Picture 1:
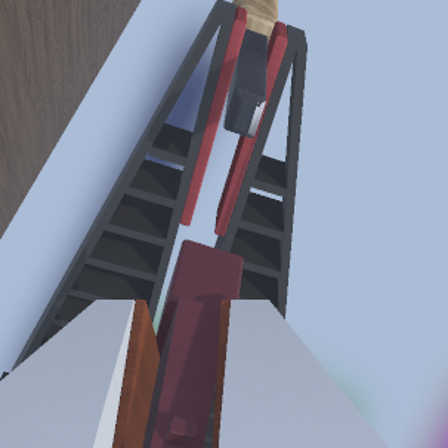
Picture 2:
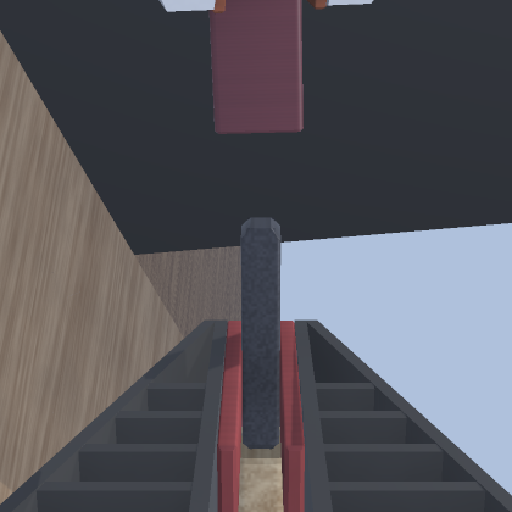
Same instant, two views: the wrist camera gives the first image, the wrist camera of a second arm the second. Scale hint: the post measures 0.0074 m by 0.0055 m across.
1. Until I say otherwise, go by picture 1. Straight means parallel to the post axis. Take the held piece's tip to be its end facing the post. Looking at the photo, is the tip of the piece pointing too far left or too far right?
It's pointing too far right.
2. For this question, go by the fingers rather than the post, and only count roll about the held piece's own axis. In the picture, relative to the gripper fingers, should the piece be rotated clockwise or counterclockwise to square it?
It should be rotated counterclockwise.
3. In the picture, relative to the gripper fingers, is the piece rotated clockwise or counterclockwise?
It's rotated clockwise.
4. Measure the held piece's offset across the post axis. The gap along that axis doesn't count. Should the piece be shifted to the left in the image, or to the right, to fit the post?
It should be shifted to the right.
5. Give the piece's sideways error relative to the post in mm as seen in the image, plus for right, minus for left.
-3.4 mm
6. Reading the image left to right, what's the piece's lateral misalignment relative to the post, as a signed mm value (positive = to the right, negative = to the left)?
-3.4 mm
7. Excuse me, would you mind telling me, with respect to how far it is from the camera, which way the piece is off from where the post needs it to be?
Too far from the camera
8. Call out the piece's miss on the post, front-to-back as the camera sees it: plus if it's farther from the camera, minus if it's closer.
+19.0 mm
